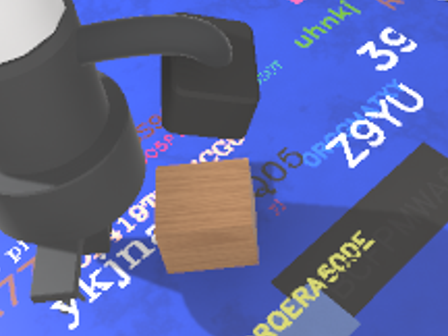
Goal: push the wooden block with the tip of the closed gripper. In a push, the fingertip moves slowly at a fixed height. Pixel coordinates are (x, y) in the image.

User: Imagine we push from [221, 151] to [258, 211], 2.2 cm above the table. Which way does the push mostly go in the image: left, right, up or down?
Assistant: down

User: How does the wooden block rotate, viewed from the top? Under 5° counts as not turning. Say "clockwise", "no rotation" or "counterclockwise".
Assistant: clockwise
